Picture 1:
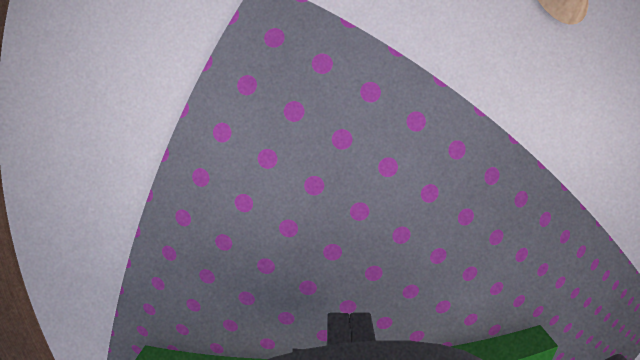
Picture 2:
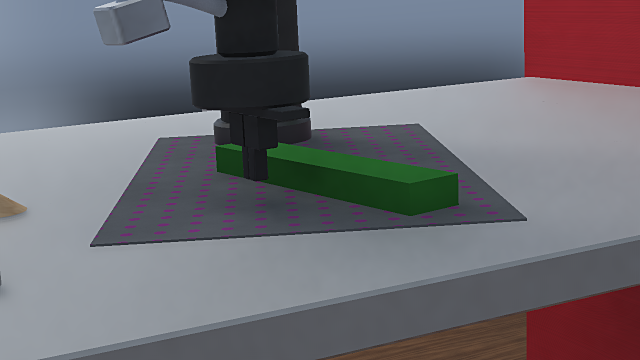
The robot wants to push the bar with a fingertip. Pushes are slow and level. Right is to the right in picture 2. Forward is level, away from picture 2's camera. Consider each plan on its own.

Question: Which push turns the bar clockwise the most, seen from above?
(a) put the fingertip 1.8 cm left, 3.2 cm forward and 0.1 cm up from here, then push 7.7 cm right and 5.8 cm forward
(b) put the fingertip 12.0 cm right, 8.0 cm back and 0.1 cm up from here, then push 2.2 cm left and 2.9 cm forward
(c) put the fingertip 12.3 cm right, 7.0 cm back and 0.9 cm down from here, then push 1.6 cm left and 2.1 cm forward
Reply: (a)

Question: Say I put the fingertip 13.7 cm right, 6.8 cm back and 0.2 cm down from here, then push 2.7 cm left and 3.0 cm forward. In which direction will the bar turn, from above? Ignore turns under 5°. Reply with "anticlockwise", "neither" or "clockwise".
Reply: neither

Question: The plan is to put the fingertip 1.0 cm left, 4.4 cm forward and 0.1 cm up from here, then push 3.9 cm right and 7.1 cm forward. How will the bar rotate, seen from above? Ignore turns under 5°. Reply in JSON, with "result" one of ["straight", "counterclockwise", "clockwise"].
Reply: {"result": "clockwise"}

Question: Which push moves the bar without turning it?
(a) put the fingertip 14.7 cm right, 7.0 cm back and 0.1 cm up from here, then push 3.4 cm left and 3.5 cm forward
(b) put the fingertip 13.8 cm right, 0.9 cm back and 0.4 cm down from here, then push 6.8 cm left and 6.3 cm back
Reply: (a)

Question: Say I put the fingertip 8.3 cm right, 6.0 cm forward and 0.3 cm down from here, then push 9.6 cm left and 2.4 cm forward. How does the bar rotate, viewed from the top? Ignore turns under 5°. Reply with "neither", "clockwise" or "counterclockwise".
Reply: counterclockwise
